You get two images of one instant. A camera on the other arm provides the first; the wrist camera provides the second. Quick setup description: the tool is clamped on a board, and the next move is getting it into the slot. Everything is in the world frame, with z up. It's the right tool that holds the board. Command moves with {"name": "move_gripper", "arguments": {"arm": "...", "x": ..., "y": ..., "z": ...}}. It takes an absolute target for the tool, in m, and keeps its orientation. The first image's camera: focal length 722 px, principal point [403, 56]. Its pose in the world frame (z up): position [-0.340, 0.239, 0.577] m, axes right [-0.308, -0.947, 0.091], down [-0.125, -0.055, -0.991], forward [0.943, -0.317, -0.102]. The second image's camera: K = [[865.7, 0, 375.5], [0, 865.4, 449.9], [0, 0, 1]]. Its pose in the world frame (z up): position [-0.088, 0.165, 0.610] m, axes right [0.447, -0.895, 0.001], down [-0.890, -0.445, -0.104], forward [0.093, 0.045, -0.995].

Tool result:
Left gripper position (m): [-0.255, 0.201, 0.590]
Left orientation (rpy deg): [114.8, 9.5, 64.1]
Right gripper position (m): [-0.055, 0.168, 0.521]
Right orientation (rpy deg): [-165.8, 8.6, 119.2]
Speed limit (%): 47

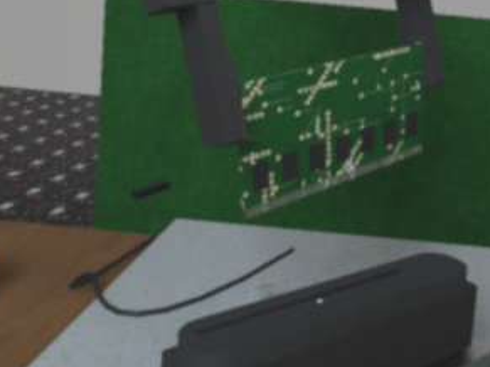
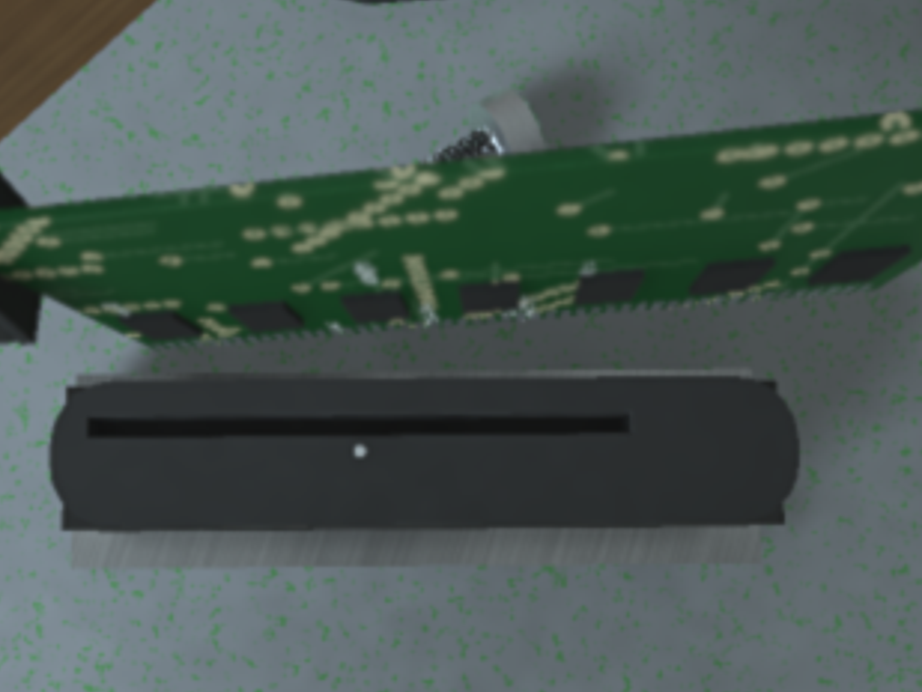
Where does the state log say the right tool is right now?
[-0.055, 0.168, 0.521]

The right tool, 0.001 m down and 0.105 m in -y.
{"name": "move_gripper", "arguments": {"arm": "right", "x": -0.055, "y": 0.063, "z": 0.520}}
